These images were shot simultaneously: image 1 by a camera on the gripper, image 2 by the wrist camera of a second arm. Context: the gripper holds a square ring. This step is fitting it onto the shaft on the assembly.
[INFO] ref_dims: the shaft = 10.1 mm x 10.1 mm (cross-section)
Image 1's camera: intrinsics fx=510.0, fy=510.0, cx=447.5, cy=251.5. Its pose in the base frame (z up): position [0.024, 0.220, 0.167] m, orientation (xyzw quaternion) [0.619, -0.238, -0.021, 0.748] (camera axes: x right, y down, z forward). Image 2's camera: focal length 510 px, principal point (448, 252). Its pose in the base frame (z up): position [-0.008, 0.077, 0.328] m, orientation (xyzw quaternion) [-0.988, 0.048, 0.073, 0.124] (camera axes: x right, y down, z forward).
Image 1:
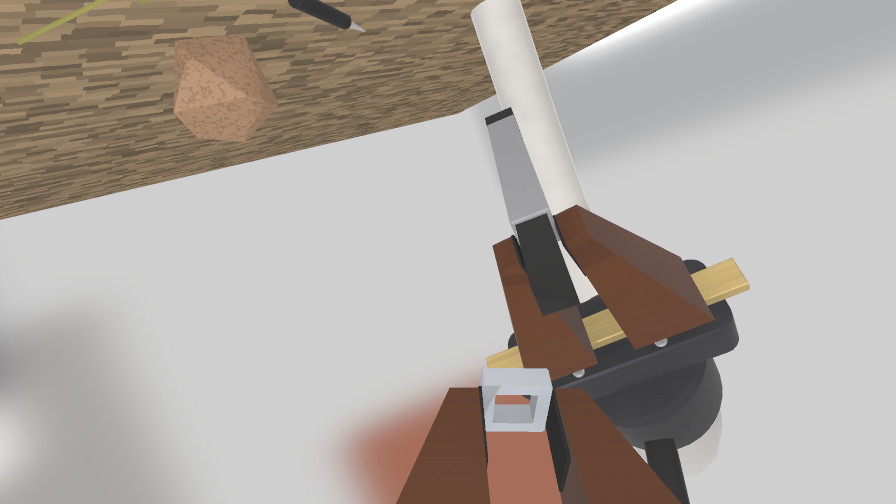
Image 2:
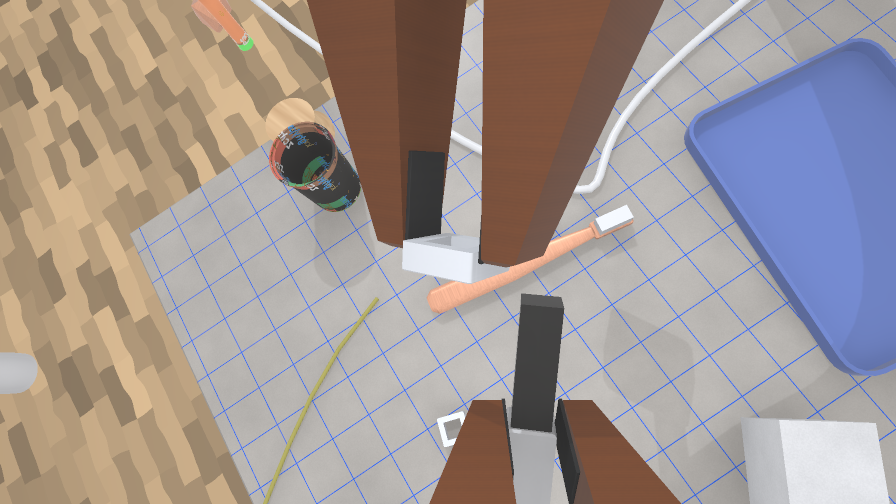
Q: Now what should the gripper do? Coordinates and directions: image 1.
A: Roll the square ring 25° counterclockwise, as seen from its tail end. Shift the square ring 16 mm right and 20 mm towards the camera. Then guide it straight on.
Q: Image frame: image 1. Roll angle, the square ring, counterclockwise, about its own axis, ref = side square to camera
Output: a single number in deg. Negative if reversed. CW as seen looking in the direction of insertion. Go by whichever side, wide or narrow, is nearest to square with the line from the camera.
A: -11
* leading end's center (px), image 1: (511, 390)
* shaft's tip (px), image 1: (555, 295)
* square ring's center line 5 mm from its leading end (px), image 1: (514, 405)
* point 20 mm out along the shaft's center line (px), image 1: (573, 351)
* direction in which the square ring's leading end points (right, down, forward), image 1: [-0.01, -0.54, 0.84]
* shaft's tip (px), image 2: (541, 300)
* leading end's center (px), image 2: (456, 270)
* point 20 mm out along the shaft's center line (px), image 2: (549, 219)
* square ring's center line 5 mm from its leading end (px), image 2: (458, 247)
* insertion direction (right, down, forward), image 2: [-0.05, 0.98, 0.19]
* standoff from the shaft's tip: 10 mm
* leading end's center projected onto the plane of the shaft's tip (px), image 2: (454, 313)
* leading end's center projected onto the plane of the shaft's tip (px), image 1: (507, 363)
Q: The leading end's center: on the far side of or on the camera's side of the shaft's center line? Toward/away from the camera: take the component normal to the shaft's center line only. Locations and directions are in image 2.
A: camera's side
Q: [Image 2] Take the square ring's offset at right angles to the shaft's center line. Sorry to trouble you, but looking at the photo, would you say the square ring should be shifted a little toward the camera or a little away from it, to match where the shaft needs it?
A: away
